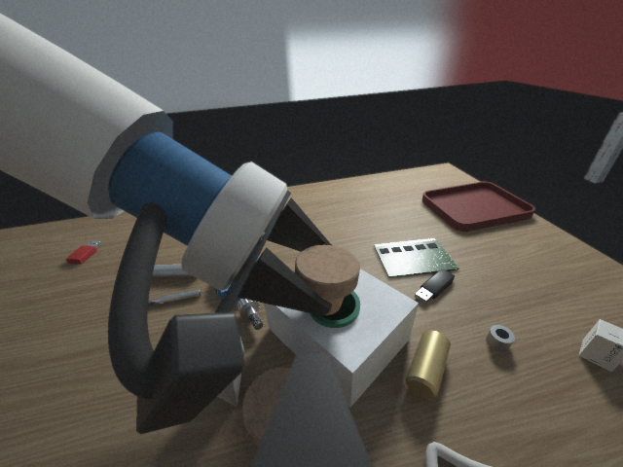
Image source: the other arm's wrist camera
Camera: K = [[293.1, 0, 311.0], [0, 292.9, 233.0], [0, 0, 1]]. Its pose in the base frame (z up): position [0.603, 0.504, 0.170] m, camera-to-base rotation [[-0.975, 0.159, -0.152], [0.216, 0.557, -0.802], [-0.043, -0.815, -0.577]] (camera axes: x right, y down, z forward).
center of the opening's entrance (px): [334, 302]
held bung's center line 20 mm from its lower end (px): [325, 281]
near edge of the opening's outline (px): [334, 320]
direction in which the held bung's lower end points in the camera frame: [-0.05, 0.85, 0.53]
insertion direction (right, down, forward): [0.04, 0.82, 0.58]
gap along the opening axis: 1.6 mm
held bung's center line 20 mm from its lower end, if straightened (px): [323, 282]
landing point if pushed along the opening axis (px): [323, 303]

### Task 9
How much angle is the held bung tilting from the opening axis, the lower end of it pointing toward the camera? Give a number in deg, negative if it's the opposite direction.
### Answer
4

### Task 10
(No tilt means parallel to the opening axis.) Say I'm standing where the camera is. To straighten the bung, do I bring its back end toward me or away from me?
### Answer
Toward

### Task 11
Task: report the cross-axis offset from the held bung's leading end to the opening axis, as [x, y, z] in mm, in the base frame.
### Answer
[-7.5, 1.1, 0.0]

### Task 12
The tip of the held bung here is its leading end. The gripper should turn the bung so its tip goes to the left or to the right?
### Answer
So the tip goes to the right.

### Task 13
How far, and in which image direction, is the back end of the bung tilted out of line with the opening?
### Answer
5° to the right

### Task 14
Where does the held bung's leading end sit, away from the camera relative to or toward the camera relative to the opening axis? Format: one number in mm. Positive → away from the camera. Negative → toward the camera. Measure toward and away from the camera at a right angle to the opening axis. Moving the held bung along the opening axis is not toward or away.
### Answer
-0.8

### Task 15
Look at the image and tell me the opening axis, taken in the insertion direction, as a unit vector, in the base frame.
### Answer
[0.00, 0.00, -1.00]

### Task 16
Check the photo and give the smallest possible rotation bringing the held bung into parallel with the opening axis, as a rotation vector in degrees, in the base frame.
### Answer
[-2, 6, 0]
